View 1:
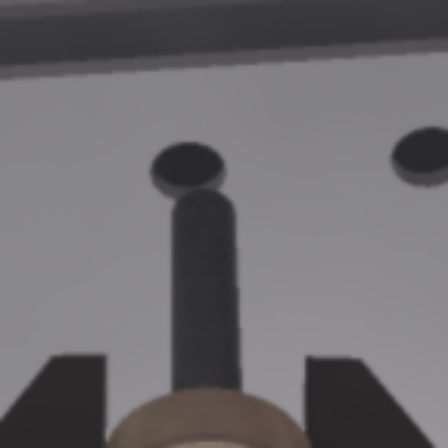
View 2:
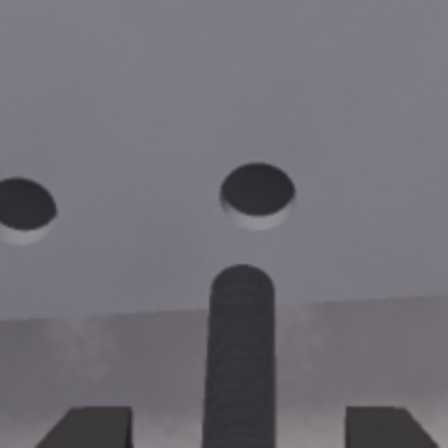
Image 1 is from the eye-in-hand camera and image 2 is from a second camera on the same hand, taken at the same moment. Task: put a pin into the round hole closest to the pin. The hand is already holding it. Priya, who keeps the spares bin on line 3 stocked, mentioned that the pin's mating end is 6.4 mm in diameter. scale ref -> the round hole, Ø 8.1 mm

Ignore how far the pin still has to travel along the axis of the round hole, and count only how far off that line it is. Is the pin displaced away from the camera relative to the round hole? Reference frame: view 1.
No

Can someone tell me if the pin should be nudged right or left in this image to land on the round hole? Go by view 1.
It should be nudged left.

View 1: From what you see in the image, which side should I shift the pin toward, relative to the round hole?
The left

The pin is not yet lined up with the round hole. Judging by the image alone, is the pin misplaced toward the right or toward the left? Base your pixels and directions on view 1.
Toward the right
